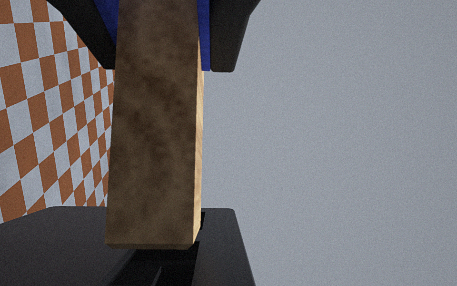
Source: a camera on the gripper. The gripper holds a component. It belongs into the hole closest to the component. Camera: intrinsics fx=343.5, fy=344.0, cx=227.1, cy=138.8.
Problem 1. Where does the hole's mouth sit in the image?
[158, 258]
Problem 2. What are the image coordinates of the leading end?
[161, 238]
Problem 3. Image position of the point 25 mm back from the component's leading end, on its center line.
[165, 132]
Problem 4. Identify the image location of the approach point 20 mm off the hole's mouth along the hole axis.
[160, 171]
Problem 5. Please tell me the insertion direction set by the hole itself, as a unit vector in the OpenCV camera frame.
[-0.02, 1.00, -0.03]
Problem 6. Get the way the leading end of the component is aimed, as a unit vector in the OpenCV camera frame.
[-0.01, 0.99, -0.14]
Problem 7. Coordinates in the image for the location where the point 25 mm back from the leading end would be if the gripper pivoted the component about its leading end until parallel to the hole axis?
[164, 131]
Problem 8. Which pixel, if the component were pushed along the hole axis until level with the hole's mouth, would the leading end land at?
[161, 257]
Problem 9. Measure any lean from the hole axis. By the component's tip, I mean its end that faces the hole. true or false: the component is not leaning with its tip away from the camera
true
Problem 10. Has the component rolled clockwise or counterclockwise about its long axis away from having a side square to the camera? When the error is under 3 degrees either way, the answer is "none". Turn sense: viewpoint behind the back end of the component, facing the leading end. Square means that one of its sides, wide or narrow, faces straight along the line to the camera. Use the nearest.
Clockwise
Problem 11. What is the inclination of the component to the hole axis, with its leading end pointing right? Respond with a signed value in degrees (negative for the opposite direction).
-1
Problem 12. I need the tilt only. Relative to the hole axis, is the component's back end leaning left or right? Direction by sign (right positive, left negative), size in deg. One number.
1
